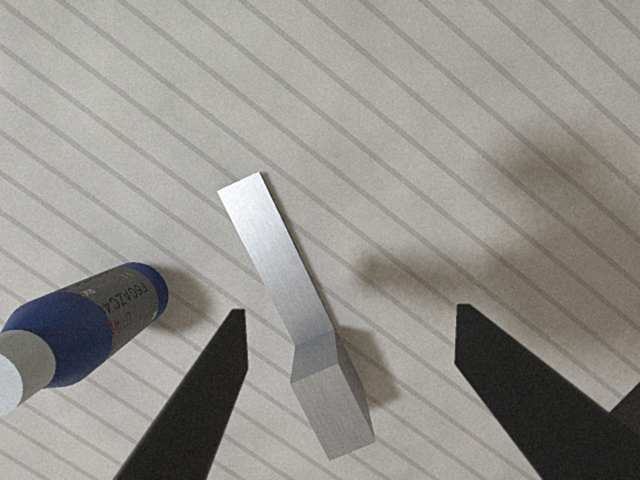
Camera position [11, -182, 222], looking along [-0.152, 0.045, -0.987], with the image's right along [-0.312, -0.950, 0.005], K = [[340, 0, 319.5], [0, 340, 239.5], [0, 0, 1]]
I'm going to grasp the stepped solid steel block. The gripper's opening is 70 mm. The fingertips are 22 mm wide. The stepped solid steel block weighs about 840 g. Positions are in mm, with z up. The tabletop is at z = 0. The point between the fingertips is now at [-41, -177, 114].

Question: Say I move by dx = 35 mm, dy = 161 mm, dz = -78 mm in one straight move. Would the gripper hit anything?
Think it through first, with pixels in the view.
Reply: Path of the gripper's tip: [351, 337] to [50, 304]
Height above the table: 114 mm to 35 mm
After 85 mm, a finger hits the bottle at [85, 341].
Answer: Yes
